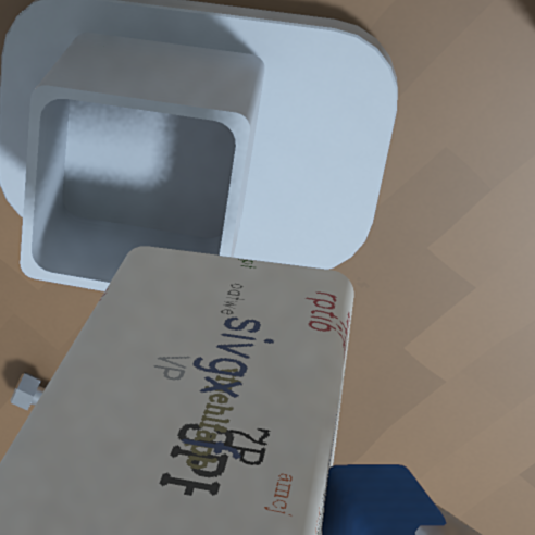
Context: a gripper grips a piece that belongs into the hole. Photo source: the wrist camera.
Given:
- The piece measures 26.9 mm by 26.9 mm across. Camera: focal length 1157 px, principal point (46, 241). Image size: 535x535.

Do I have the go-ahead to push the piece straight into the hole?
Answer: No. Tilt the piece's rear end 4.1 degrees to the right, pivoting on its tip. Roll it 4.2 degrees clockwise, as seen from its rear end. Shift the piece 18.8 mm to the left and 1.4 mm nearer to the camera. Then slide it straight in.
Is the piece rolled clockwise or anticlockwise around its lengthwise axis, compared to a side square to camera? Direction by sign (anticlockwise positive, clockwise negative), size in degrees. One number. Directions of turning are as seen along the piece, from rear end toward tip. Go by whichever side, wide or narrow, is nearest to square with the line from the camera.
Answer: 12.5
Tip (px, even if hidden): (230, 355)
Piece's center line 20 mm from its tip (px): (200, 444)
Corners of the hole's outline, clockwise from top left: (41, 95), (239, 124), (212, 300), (30, 268)
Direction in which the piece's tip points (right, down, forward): [0.30, -0.38, 0.87]
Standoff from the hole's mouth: 30.4 mm
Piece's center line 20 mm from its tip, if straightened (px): (211, 452)
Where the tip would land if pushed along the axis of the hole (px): (251, 247)
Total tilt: 4.4 degrees
